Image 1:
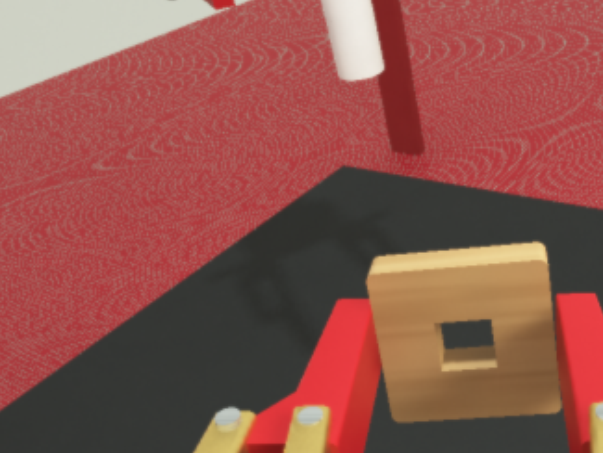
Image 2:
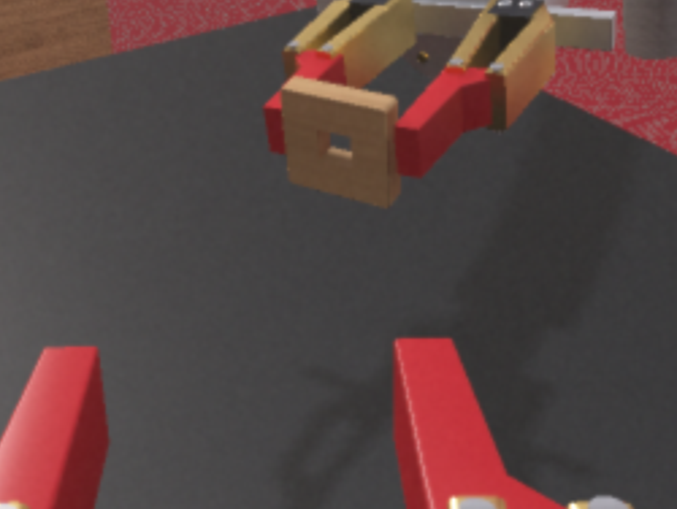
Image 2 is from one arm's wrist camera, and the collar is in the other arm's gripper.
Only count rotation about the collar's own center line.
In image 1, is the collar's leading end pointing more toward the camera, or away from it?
Away
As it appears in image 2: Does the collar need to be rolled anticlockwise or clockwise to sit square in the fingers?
Anticlockwise
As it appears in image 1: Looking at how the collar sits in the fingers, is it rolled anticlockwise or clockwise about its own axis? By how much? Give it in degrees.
4° anticlockwise
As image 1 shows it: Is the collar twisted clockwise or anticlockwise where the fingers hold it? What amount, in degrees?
4° anticlockwise
